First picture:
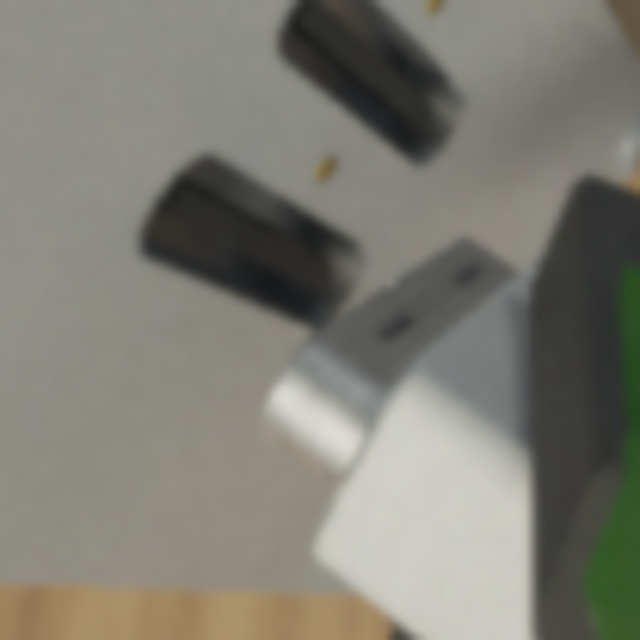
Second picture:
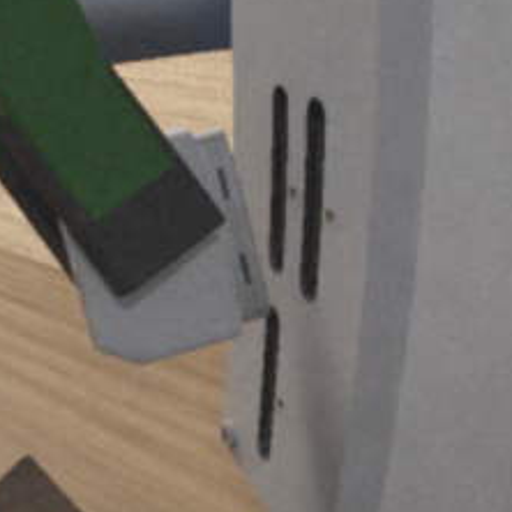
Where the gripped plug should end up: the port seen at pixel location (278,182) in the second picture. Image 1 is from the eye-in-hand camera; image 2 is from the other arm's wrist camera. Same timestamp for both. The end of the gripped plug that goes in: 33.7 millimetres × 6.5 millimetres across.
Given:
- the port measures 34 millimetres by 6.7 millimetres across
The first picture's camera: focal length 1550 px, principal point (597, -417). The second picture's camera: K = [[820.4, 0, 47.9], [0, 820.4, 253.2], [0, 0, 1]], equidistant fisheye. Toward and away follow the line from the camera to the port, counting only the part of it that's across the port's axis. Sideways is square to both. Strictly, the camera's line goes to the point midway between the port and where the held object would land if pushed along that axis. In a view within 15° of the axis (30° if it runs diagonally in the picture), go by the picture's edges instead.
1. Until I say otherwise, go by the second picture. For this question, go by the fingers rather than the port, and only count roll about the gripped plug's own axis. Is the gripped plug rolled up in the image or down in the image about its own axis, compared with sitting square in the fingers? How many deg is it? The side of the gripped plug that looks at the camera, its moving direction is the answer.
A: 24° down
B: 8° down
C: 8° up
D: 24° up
B
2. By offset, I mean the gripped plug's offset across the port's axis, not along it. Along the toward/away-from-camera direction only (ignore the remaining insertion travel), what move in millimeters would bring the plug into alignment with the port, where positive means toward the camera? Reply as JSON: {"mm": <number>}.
{"mm": 2}
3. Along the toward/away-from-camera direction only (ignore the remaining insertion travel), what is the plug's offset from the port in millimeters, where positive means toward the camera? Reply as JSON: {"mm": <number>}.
{"mm": -2}
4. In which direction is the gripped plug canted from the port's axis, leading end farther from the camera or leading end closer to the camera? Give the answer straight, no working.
closer
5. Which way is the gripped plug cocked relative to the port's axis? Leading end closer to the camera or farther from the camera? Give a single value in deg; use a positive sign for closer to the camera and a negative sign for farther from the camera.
3
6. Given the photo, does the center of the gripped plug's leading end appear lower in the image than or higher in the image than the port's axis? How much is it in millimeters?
lower, 6 mm
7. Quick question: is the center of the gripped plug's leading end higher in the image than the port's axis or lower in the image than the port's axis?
lower
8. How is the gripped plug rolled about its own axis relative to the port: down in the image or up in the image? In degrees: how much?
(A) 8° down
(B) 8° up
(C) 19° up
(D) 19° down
C
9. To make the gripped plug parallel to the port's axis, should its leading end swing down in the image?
yes
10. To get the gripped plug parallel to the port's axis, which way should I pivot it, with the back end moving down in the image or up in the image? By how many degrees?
up, 9°
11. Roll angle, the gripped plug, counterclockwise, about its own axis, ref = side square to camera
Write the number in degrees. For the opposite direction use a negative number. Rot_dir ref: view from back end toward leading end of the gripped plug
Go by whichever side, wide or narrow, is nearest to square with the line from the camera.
-4
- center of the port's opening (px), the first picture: (268, 251)
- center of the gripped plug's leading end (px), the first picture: (376, 317)
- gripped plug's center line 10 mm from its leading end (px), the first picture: (498, 405)
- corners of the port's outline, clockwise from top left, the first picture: (196, 142), (378, 253), (325, 336), (121, 249)
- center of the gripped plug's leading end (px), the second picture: (244, 222)
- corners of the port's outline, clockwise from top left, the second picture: (272, 82), (289, 88), (283, 279), (267, 266)
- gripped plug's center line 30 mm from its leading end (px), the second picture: (78, 268)
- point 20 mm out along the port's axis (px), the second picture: (169, 192)
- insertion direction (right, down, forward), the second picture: [0.99, -0.11, 0.13]
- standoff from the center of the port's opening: 6 mm
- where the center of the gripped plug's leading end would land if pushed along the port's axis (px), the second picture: (278, 218)
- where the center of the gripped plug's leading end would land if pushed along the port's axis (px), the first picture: (305, 266)
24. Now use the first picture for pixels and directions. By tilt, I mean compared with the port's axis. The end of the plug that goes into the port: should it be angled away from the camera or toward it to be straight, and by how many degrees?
Away from the camera, 10°
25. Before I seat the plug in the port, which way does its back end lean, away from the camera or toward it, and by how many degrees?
Away from the camera, by 10 degrees.
